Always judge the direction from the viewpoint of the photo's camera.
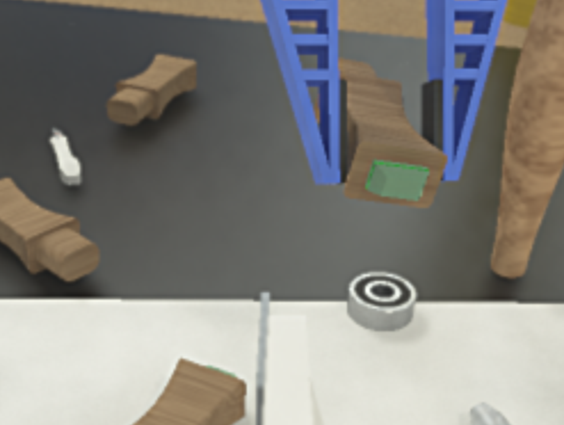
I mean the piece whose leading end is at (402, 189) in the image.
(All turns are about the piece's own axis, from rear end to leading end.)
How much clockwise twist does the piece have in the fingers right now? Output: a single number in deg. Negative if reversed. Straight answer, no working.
+10.2
